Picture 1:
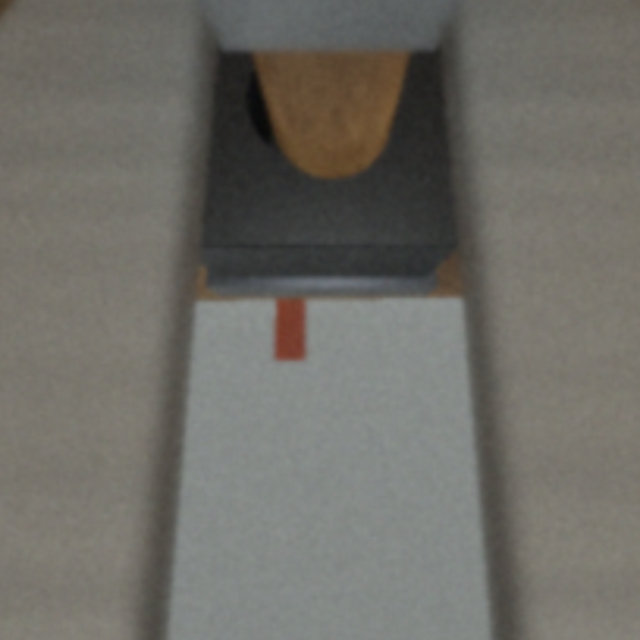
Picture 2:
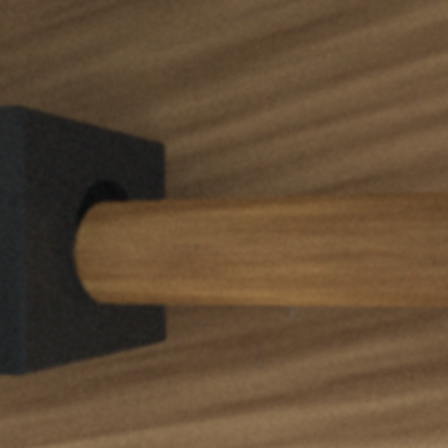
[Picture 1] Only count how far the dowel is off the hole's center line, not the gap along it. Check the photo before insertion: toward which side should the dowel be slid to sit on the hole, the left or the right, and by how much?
The left, 3 mm
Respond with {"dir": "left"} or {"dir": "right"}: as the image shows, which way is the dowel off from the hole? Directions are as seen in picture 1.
{"dir": "right"}
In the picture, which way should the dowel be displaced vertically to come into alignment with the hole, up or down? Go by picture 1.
Up
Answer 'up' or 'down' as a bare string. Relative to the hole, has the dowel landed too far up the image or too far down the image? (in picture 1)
down
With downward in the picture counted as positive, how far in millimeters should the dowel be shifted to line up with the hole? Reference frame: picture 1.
-3 mm
